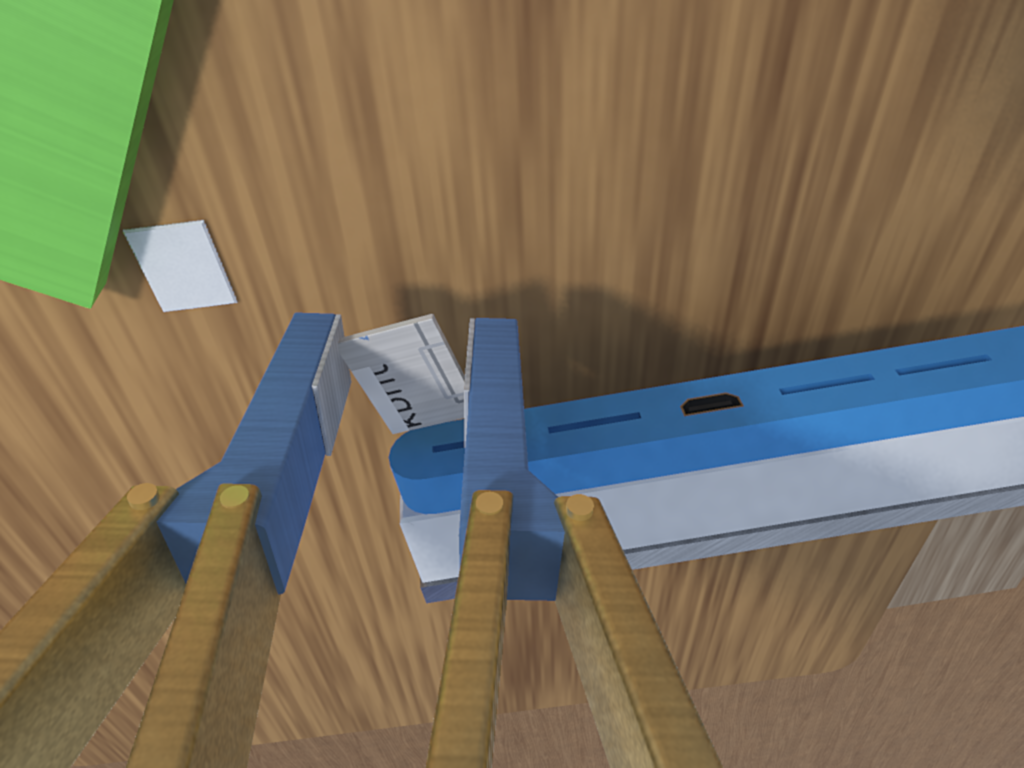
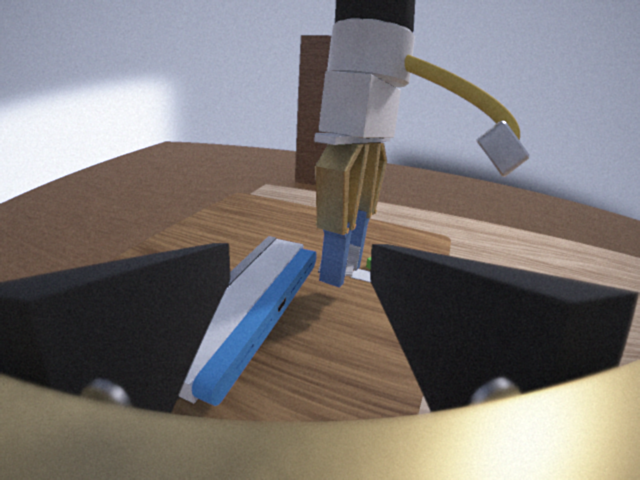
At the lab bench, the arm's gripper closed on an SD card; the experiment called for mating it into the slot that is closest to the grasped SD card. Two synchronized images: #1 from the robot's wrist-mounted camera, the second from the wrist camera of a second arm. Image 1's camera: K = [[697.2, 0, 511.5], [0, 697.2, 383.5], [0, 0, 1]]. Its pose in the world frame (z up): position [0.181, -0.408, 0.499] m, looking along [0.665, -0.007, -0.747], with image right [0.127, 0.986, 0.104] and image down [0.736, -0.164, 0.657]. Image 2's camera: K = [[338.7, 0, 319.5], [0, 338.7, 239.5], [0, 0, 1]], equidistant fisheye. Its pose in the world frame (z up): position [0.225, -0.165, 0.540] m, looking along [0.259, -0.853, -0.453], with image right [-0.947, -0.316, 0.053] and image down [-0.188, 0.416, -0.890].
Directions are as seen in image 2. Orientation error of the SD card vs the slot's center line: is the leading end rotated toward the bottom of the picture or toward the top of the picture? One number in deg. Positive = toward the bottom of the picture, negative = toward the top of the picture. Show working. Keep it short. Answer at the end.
Leading end at (319, 266)
30 mm back along its center line: (351, 269)
If it were straight, that would be at (350, 273)
The difference has a component of 3.5 px toward the top of the picture
At about 1.06 px/mm, that's 3.5 / 1.06 = 3.3 mm
Its back end leans asin(3.3 / 30) = 6° that way, so its leading end points toward the bottom of the picture
Answer: 6

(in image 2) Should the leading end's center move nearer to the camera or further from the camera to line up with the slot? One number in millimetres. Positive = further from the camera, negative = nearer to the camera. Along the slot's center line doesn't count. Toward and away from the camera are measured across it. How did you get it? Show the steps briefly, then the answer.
Image 2: leading end at (319, 266), slot at (308, 268)
Image 1: leading end at (436, 421), slot at (478, 441)
Let g be the gap along the axis, d the offset away from image 2's camera, and s the offset downward in image 2
s ≈ -3.8 mm
In image 2 it looks 10.3 mm out along the axis: 0.96 g + 0.28 d = 10.3
In image 1 it looks -9.2 mm across the axis (right is positive): -0.78 d + 0.62 s = -9.2
Solving: g = 8.2 mm, d = 8.8 mm
Answer: -8.8

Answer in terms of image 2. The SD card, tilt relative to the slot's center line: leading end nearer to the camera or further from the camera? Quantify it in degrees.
9° nearer

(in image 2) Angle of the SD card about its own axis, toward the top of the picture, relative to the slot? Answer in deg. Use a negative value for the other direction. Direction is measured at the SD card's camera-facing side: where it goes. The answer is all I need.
6
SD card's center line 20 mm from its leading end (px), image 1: (404, 366)
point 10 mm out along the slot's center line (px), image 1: (472, 414)
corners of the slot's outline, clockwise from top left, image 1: (432, 446), (524, 431), (525, 437), (432, 452)
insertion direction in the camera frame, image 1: [0.13, 0.74, 0.66]
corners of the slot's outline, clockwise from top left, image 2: (312, 260), (312, 263), (303, 275), (303, 273)
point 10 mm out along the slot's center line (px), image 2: (318, 270)
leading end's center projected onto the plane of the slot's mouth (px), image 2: (311, 264)
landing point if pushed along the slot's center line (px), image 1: (442, 443)
